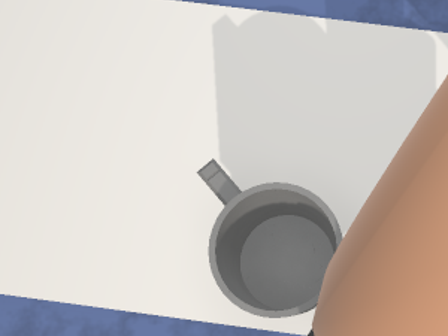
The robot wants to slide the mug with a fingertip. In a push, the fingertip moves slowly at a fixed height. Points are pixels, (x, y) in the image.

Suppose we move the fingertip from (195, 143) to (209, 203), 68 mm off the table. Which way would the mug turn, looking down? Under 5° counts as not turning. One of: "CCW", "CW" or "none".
CCW
